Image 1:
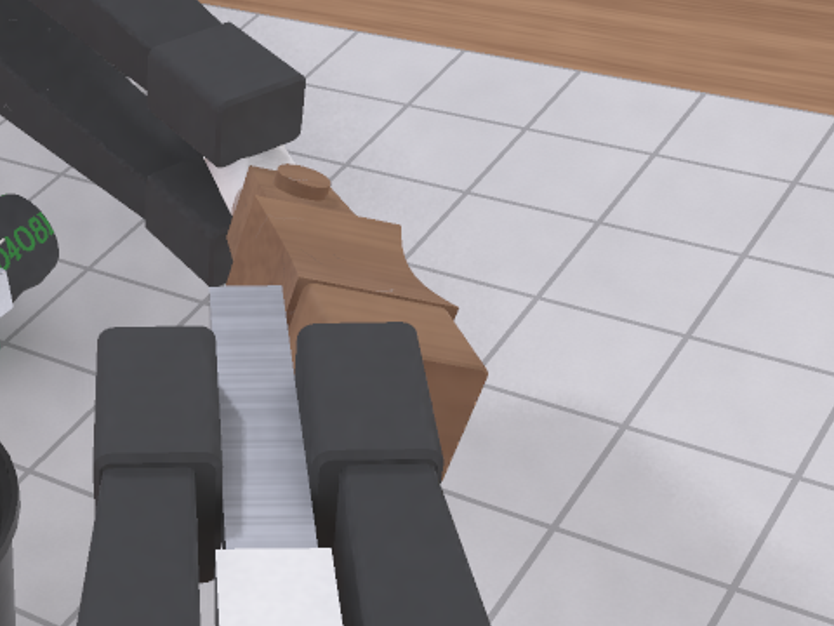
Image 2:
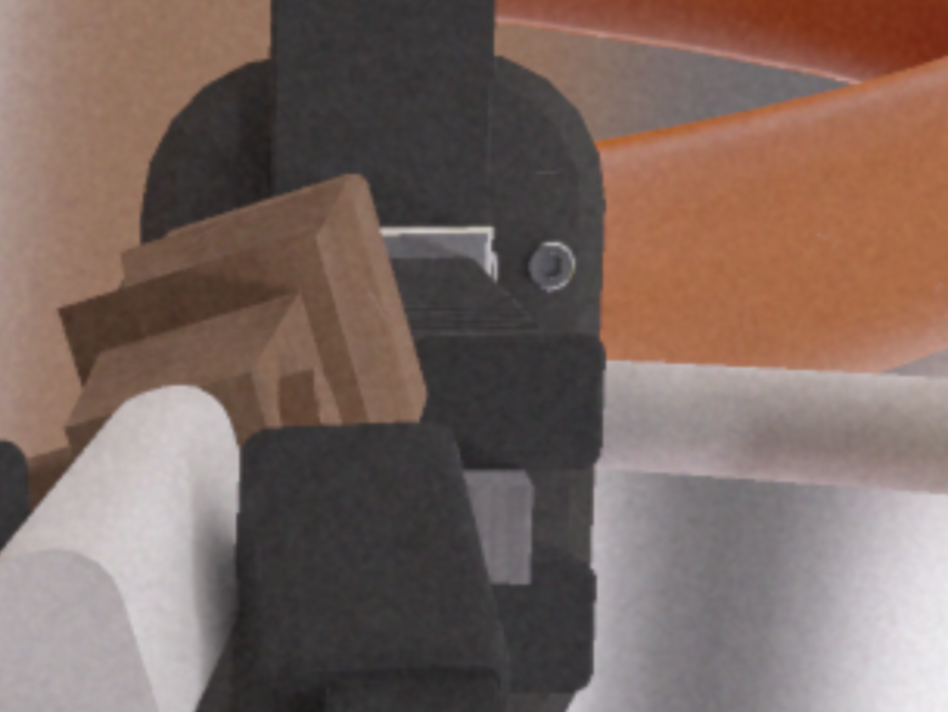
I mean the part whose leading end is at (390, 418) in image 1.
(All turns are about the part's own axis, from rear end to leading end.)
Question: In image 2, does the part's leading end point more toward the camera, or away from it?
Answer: Away
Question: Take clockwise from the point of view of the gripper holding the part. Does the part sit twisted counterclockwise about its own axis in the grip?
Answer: Yes
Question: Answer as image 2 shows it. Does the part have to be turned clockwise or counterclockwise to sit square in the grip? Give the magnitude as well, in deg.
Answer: 17° clockwise
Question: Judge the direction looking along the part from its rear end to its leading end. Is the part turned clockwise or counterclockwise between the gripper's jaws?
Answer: Counterclockwise
